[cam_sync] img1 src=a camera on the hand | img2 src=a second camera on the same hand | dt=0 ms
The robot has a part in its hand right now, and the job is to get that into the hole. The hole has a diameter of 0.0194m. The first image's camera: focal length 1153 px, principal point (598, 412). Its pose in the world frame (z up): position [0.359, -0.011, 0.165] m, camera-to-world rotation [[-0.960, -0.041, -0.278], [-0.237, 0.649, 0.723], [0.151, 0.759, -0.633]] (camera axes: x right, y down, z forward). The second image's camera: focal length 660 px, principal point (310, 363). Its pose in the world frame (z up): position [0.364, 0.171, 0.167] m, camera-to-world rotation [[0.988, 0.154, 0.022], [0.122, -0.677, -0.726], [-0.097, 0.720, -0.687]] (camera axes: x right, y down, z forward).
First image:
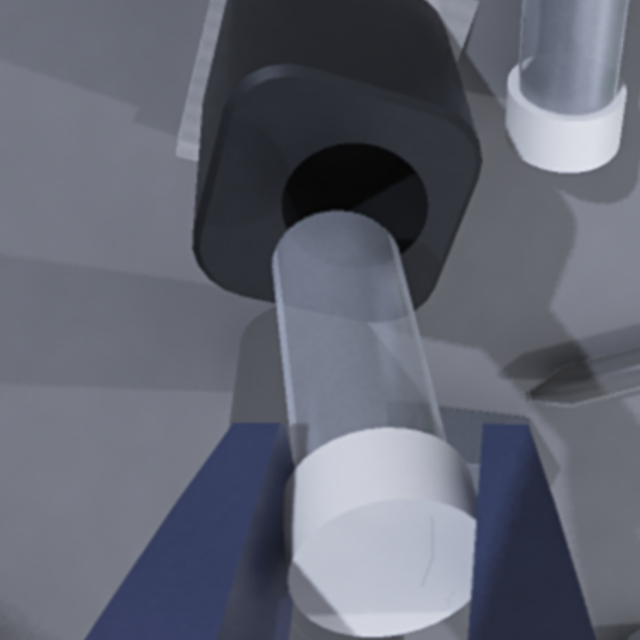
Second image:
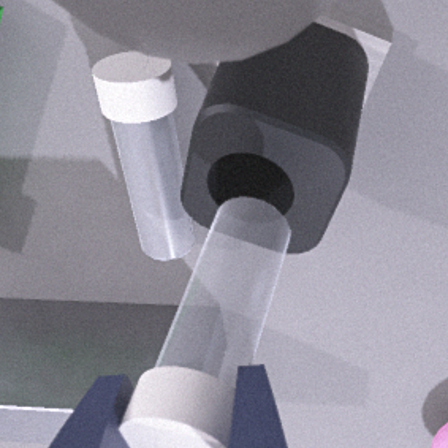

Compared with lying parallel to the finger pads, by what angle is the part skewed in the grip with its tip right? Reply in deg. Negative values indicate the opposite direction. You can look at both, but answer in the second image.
13

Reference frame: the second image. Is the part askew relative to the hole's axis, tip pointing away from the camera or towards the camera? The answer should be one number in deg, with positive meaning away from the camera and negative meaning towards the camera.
-1

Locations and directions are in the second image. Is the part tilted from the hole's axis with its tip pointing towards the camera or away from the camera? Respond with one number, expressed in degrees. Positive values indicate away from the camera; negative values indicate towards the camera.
-1

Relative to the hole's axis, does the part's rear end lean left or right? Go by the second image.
Left

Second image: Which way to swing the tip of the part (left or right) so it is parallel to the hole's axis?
Left

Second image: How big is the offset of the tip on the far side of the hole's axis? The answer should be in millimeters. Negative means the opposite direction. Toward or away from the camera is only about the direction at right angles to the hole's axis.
-2

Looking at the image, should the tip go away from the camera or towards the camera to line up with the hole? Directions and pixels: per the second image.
Away

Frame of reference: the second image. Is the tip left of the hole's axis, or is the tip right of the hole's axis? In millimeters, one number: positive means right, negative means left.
3

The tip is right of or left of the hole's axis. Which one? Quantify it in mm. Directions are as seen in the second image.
3 mm right
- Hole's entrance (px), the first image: (355, 208)
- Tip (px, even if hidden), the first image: (336, 261)
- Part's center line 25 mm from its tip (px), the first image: (358, 385)
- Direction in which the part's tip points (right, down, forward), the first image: [-0.26, -0.64, 0.72]
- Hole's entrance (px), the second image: (250, 189)
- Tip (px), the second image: (254, 224)
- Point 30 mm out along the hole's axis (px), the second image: (219, 293)
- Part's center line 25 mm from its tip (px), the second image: (221, 316)
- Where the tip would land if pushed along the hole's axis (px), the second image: (264, 187)
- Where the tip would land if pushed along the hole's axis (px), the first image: (332, 214)
